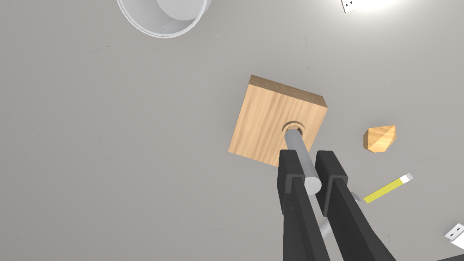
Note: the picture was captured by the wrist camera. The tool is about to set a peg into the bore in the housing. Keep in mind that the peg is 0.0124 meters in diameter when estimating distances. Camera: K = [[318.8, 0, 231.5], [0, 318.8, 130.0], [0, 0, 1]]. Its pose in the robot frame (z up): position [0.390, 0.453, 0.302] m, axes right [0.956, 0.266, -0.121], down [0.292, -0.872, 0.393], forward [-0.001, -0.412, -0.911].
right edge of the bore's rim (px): (301, 132)
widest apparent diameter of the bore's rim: 16 px
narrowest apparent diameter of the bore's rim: 14 px
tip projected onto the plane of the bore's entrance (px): (291, 128)
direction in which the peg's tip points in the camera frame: [0.02, -0.40, 0.92]

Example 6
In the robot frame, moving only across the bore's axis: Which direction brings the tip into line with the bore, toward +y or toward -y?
-y

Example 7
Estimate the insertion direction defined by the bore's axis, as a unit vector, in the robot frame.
[0.00, 0.00, -1.00]
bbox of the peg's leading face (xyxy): [284, 129, 300, 143]
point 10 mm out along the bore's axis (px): (294, 139)

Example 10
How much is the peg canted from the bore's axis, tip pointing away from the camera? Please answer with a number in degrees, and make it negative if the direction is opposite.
-1
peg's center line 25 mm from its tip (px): (297, 151)

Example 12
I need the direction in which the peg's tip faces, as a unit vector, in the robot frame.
[-0.10, -0.02, -1.00]

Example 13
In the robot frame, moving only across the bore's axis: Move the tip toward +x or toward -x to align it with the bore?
+x
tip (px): (292, 136)

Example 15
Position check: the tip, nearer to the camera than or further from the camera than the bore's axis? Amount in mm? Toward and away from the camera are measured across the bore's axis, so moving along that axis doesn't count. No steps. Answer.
nearer, 5.2 mm

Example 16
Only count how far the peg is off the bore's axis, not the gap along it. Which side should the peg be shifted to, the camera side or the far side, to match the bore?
The far side, 5.2 mm.

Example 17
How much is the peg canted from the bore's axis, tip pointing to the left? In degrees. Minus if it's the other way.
6

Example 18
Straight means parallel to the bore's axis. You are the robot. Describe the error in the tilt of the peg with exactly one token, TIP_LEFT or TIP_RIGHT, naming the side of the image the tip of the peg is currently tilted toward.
TIP_LEFT
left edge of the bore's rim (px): (285, 134)
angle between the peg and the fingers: 0°
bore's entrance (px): (293, 133)
